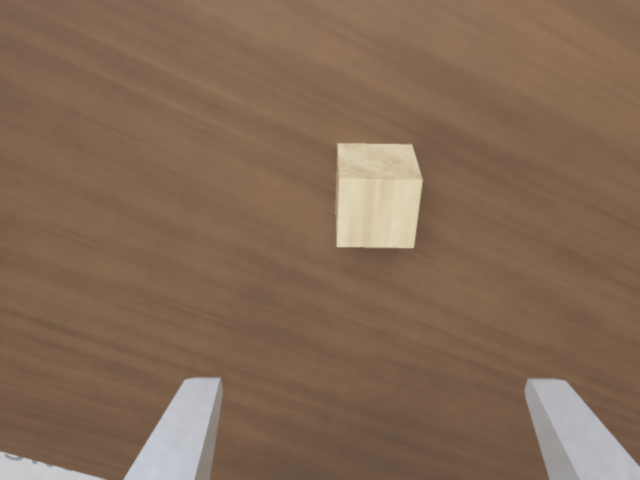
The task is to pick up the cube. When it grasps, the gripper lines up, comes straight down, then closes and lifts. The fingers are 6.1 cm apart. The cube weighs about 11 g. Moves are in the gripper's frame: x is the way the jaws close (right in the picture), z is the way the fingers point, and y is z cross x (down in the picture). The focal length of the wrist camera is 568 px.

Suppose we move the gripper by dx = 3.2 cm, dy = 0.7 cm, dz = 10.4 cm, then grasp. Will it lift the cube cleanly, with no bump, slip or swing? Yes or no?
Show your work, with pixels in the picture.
Open fingertips: (356, 174) and (526, 174)
Their height above the table: 0.5 cm
Way in: a finger hits the cube at (359, 208).
Answer: No

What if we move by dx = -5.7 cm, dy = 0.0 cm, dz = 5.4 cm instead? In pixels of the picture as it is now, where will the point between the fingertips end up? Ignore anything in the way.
(154, 234)

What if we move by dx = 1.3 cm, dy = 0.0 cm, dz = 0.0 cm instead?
(439, 384)

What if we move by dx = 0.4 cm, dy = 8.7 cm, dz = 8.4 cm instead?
(358, 369)

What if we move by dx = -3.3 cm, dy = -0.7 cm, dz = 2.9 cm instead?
(228, 270)
